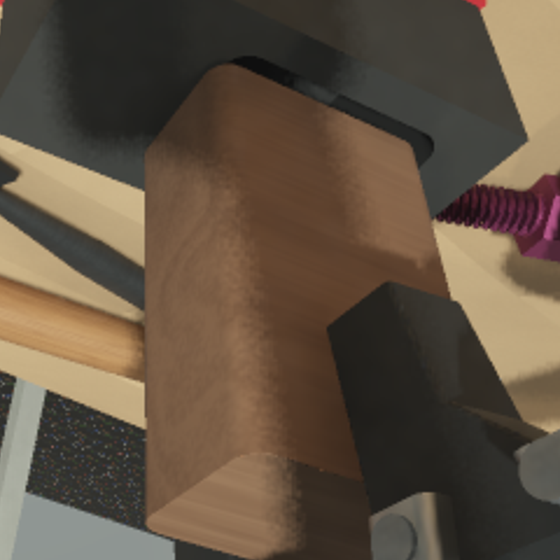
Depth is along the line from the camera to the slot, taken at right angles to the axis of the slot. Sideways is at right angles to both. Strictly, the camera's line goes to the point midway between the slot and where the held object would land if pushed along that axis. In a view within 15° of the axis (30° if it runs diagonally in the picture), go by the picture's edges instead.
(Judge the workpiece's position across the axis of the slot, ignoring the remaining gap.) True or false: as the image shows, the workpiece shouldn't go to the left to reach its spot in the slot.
True

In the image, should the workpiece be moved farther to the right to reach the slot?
Yes

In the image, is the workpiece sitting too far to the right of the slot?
No

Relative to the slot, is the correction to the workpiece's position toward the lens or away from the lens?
Away from the lens

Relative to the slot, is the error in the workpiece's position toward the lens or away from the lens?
Toward the lens

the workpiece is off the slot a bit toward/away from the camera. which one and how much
toward, 1 mm
